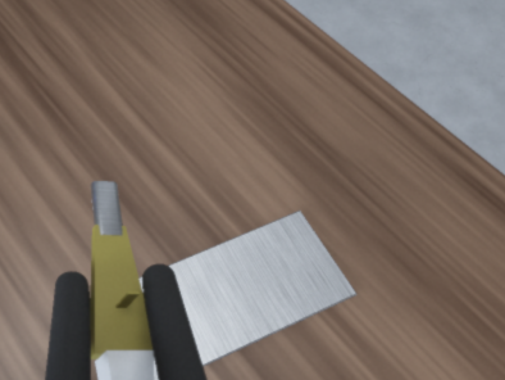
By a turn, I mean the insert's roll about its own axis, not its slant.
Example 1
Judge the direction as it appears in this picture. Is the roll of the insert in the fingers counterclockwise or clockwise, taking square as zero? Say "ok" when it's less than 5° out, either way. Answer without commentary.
clockwise

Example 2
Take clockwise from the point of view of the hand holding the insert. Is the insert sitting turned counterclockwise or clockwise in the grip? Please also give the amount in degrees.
clockwise, 19°

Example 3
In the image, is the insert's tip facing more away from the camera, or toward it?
away
